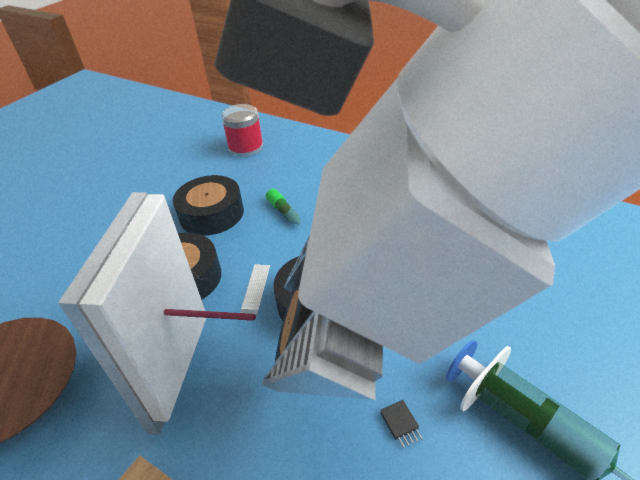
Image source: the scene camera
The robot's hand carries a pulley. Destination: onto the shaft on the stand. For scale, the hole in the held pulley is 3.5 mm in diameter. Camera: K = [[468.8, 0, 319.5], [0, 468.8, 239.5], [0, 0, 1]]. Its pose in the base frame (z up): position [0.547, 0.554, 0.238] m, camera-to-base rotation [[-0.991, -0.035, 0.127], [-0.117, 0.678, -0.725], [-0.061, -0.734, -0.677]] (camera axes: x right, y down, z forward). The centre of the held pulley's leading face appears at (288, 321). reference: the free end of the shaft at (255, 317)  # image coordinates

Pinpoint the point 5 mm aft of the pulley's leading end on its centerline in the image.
(299, 324)

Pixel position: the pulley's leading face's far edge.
(283, 318)

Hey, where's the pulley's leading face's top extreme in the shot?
(302, 267)

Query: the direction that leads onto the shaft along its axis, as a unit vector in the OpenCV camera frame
[-0.99, -0.04, 0.13]

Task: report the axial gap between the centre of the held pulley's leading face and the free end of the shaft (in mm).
15.8

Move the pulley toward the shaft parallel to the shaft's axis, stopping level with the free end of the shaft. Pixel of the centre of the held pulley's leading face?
(256, 319)

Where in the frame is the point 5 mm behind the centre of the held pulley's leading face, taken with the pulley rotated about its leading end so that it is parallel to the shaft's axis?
(299, 322)

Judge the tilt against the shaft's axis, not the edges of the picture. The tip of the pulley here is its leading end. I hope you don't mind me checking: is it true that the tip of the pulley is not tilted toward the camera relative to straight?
No

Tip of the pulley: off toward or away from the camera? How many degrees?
Toward, 17°

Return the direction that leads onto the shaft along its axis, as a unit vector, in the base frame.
[1.00, 0.00, 0.00]

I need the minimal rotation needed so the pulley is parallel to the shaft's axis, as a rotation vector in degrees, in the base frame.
[0, 20, -2]

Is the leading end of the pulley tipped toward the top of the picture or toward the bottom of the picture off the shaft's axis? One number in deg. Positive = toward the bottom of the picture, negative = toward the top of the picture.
-11

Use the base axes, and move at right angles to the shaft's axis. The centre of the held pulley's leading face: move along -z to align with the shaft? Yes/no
no
